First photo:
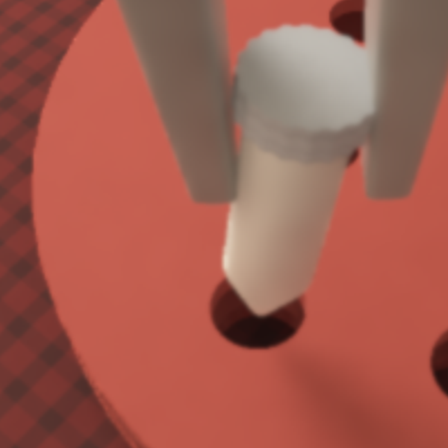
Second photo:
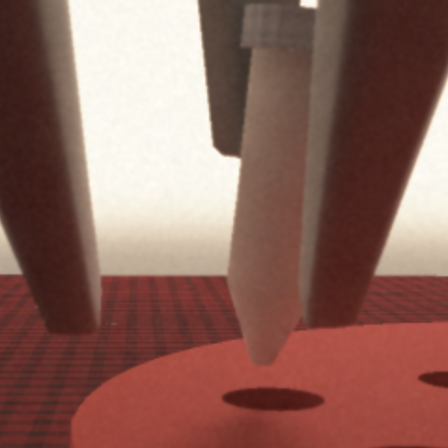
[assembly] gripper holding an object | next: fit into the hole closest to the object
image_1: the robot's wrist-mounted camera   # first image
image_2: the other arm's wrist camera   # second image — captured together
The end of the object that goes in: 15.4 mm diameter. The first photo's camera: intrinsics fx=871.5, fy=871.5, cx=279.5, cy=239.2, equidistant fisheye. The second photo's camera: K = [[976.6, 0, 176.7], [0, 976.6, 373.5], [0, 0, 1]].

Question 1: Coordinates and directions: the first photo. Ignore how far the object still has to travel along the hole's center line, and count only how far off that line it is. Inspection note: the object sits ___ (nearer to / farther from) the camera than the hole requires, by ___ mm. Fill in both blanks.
Nearer to, 4 mm
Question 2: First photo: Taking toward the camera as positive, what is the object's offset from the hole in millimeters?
4 mm
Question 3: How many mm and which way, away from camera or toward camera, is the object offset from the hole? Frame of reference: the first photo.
4 mm toward the camera.
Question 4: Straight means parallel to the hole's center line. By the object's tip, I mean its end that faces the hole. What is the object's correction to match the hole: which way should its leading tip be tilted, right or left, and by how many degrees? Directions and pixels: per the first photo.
Right, 7.3 degrees
